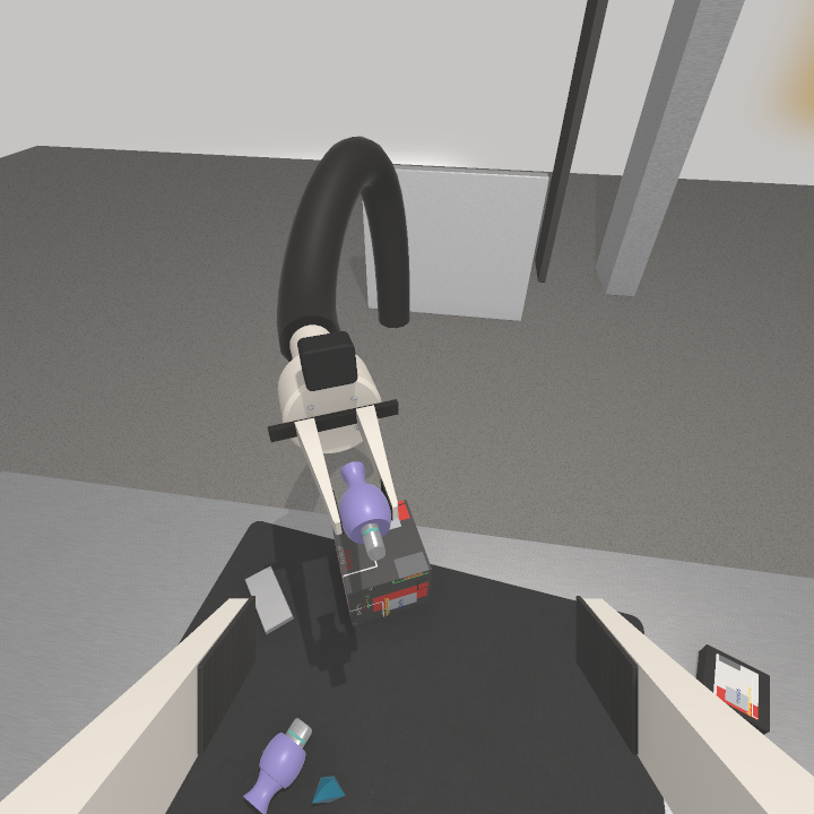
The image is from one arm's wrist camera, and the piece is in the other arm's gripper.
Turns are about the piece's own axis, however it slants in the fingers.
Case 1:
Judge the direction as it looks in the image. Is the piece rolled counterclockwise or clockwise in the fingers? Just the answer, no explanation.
Counterclockwise
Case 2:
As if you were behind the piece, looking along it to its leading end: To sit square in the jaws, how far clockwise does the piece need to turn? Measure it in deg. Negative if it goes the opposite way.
-7
